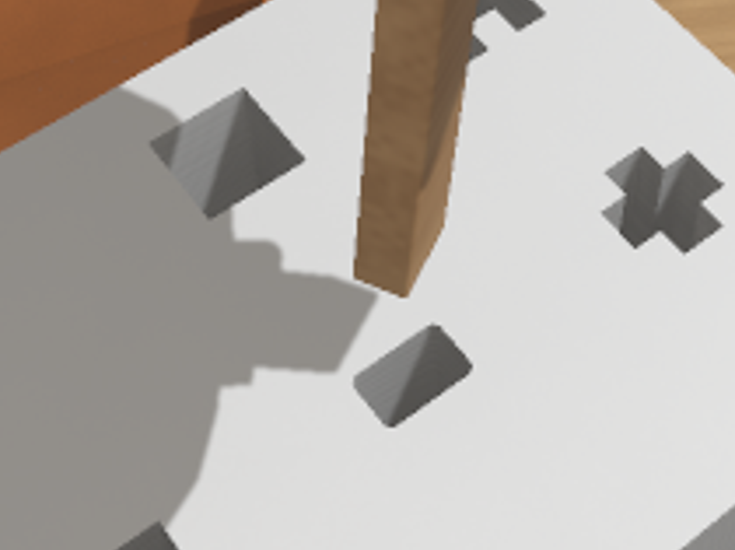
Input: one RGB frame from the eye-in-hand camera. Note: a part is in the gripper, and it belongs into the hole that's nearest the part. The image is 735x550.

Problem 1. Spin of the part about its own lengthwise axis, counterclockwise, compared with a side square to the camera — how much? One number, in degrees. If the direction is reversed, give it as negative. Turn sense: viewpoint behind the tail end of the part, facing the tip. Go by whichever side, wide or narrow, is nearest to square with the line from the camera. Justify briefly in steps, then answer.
Across its tip, its midline runs from (375, 243) to (422, 261)
Square to the camera, that would run from (373, 249) to (424, 255)
So it's rolled about 18° clockwise
Answer: -18
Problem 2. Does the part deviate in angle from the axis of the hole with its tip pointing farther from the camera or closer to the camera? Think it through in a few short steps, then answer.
Tip at (399, 252)
30 mm back along its center line: (421, 61)
If it were straight, that would be at (393, 80)
The difference has a component of 19.3 px farther from the camera
At about 8.8 px/mm, that's 19.3 / 8.8 = 2.2 mm
Its tail end leans asin(2.2 / 30) = 4° that way, so its tip points closer to the camera
Answer: closer
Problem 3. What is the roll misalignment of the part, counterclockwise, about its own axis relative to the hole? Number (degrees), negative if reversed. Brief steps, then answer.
Across its tip, its midline runs from (375, 243) to (422, 261)
Matched to the hole, that would run from (383, 234) to (414, 269)
So it's rolled about 30° counterclockwise
Answer: 30
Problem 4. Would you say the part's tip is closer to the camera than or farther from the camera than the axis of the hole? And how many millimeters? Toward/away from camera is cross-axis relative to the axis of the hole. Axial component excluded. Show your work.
Tip at (399, 252), hole at (412, 374)
Gap along the axis ≈ 14.5 mm
Pushed straight in, it lands at (401, 320)
Its miss has a component of 54.8 px farther from the camera
Scale that way ≈ 8.25 px/mm
Offset = 54.8 / 8.25 = 6.6 mm
Answer: 6.6 mm farther
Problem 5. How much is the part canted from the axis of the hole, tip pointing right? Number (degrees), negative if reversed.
-5
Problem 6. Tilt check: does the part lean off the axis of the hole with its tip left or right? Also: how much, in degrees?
5° left
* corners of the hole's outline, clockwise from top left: (348, 380), (435, 320), (476, 368), (389, 431)
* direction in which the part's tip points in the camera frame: [-0.10, 0.69, 0.72]
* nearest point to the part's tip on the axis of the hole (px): (411, 308)
